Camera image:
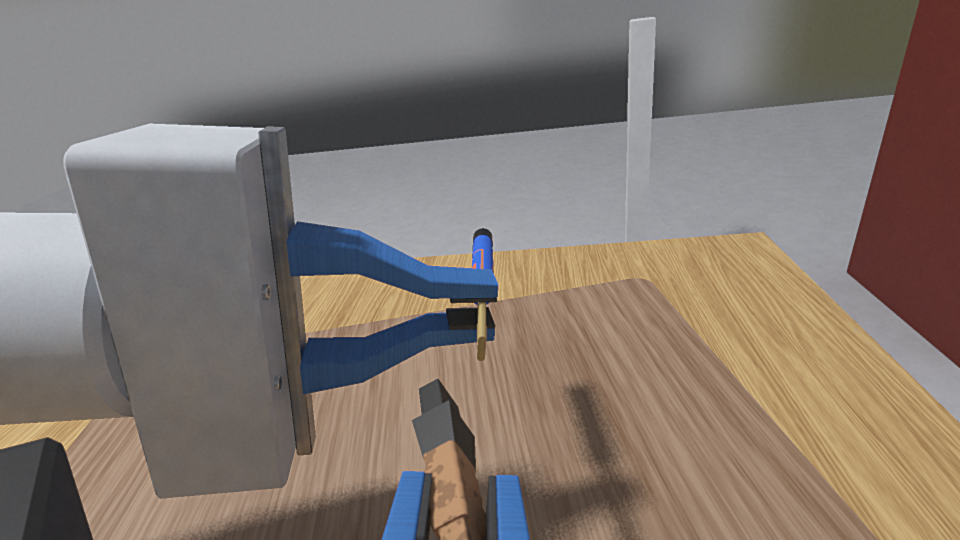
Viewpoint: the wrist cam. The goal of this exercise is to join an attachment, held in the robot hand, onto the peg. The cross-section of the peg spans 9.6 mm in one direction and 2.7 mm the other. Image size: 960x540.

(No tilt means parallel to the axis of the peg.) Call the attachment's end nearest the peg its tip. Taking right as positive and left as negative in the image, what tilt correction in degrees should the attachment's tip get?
11.1°

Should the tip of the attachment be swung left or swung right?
It should be swung right.

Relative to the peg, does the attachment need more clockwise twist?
Yes.

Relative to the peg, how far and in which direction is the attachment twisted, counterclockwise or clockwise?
It's twisted 30.0° counterclockwise.

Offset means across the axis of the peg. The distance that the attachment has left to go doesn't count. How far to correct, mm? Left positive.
-12.5 mm

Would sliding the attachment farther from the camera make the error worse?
Yes

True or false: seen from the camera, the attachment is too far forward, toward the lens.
False

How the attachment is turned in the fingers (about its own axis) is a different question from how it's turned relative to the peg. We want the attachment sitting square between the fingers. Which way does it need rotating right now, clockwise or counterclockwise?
It needs rotating clockwise, by 30.0°.
